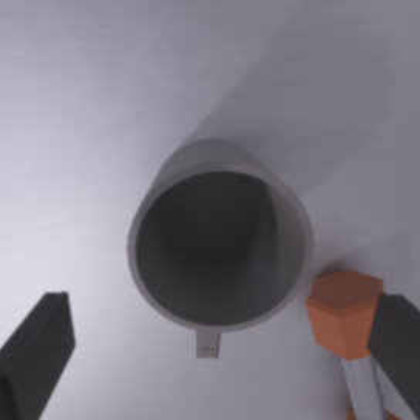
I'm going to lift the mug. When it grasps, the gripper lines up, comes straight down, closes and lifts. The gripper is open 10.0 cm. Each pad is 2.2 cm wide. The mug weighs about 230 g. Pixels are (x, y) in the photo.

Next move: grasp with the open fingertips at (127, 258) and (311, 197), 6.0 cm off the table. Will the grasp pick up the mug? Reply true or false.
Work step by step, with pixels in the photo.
Way in: clear.
The fingers overlap it by 3.3 cm from their tips.
Width at the pads: 7.8 cm
Once gripped, the pads press on it head-on.
Weight: about 230 g
Center of mass: (212, 226), 0.6 cm horizontally from the middle of where it's gripped
The pads can hold that.
Answer: true
